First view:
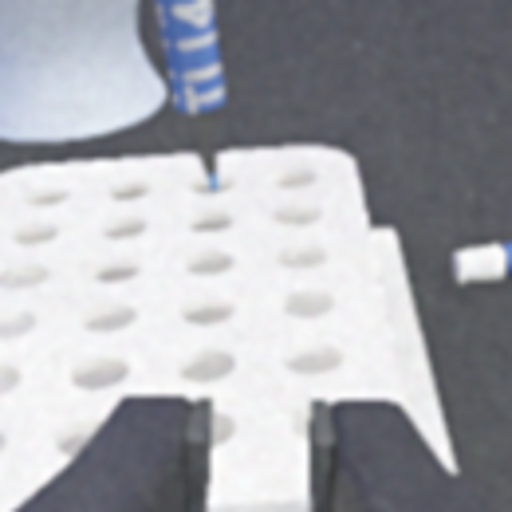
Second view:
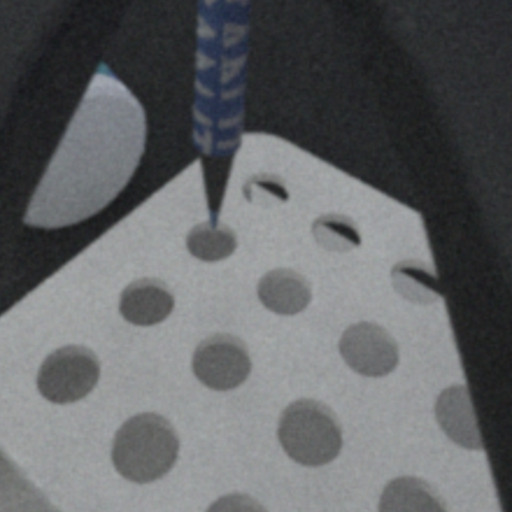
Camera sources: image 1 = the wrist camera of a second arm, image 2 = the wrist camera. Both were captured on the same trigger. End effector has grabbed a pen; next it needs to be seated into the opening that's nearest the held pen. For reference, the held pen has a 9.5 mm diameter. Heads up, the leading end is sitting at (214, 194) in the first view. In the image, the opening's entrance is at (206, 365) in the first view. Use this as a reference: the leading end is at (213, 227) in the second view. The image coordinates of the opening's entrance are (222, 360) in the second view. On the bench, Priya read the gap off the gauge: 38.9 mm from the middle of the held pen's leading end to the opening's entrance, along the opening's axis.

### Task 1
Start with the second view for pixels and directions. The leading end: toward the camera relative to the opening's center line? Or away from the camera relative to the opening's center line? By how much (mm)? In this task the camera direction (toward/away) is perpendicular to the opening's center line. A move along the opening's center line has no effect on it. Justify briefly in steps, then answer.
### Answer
The second view: leading end at (213, 227), opening at (222, 360)
The first view: leading end at (214, 194), opening at (206, 365)
Let g be the gap along the axis, d the offset away from the second view's camera, and s the offset to the right in the second view
s ≈ -2.3 mm
In the second view it looks 21.2 mm out along the axis: 0.65 g + 0.76 d + 0.01 s = 21.2
In the first view it looks 33.1 mm out along the axis: 0.84 g - 0.31 d + 0.45 s = 33.1
Solving: g = 38.7 mm, d = -5.2 mm
Answer: toward, 5.2 mm

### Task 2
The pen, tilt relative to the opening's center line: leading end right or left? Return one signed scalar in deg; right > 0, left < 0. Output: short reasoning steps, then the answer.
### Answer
Leading end at (213, 227)
30 mm back along its center line: (220, 90)
If it were straight, that would be at (215, 94)
The difference has a component of 4.4 px right
At about 5.27 px/mm, that's 4.4 / 5.27 = 0.8 mm
Its tail end leans asin(0.8 / 30) = 2° that way, so its leading end points left
Answer: -2

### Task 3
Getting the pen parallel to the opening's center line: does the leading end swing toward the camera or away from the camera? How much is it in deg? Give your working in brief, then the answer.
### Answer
If it were straight, the pen would be seen about 47° from end-on
It's seen about 50° from end-on
Its tail end leans 50 - 47 = 3° away from the camera, so its leading end points toward the camera
Answer: away, 3°

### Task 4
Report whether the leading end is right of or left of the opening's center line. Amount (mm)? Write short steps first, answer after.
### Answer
Leading end at (213, 227), opening at (222, 360)
Gap along the axis ≈ 38.9 mm
Pushed straight in, it lands at (210, 383)
Its miss has a component of 11.0 px left
Scale that way ≈ 4.71 px/mm
Offset = 11.0 / 4.71 = 2.3 mm
Answer: left, 2.3 mm
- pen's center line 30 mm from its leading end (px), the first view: (190, 46)
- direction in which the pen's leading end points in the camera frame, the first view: [0.12, 0.83, 0.55]
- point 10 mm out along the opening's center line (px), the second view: (222, 323)
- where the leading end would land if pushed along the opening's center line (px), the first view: (231, 360)
